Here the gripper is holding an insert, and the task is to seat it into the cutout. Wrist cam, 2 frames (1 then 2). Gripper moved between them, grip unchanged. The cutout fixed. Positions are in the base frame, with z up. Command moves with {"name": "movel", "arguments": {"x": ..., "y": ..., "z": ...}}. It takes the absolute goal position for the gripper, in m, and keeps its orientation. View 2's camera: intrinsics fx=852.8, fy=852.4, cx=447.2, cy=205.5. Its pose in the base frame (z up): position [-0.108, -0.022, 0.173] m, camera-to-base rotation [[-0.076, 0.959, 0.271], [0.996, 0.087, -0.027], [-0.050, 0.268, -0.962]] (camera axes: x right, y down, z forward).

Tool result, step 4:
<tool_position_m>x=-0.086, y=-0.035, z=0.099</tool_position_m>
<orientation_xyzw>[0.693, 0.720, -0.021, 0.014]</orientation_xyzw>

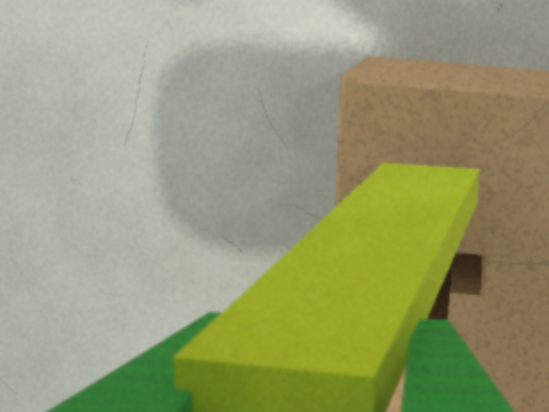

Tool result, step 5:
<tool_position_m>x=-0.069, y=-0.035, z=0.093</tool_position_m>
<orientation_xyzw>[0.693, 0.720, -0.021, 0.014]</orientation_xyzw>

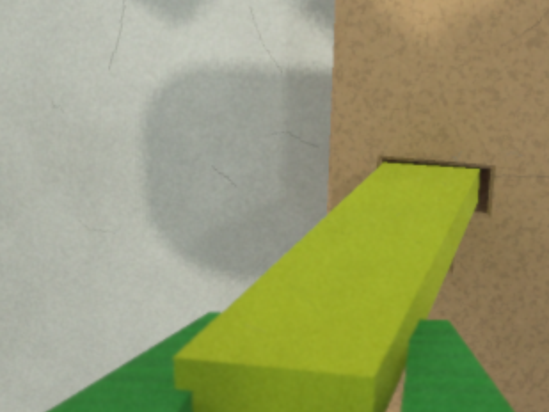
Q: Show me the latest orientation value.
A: [0.693, 0.720, -0.021, 0.014]
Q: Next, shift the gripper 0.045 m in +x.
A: {"name": "movel", "arguments": {"x": -0.024, "y": -0.035, "z": 0.093}}
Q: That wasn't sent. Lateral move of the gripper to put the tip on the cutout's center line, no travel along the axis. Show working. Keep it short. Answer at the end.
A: Now at x=-0.069, y=-0.035, z=0.093
Move by x=0.001, y=0.000, z=0.000
x: -0.069 + 0.001 = -0.068
y: -0.035 + 0.000 = -0.035
z: 0.093 + 0.000 = 0.093
Answer: {"name": "movel", "arguments": {"x": -0.068, "y": -0.035, "z": 0.093}}
